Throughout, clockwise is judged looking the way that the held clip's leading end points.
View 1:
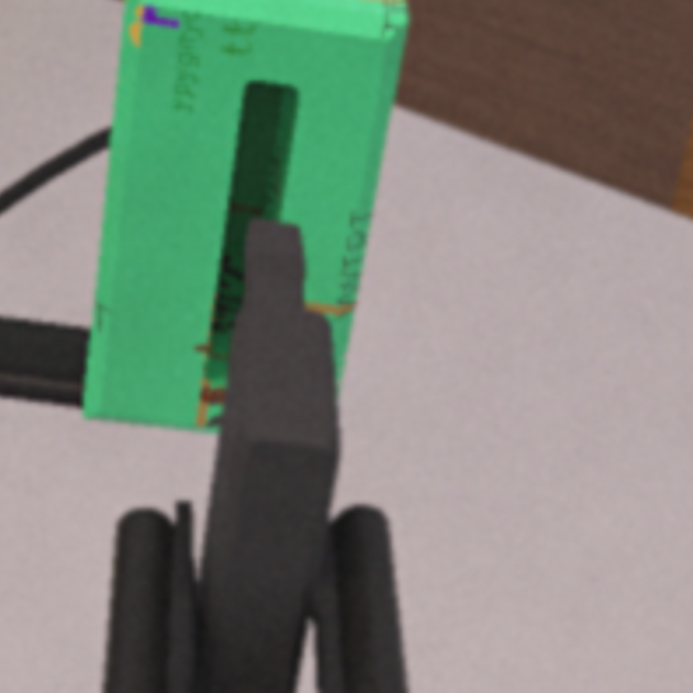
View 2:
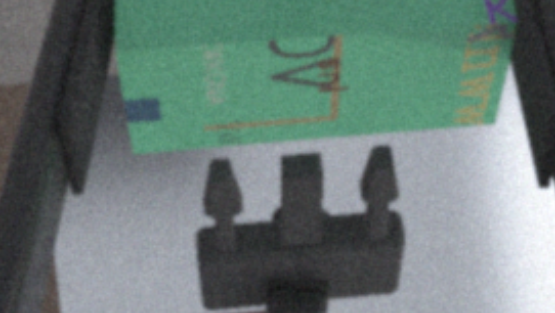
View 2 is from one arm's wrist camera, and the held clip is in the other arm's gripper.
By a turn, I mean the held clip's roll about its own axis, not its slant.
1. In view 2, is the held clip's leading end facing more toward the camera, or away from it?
Toward

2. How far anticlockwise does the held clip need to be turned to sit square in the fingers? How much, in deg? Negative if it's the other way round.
8.5
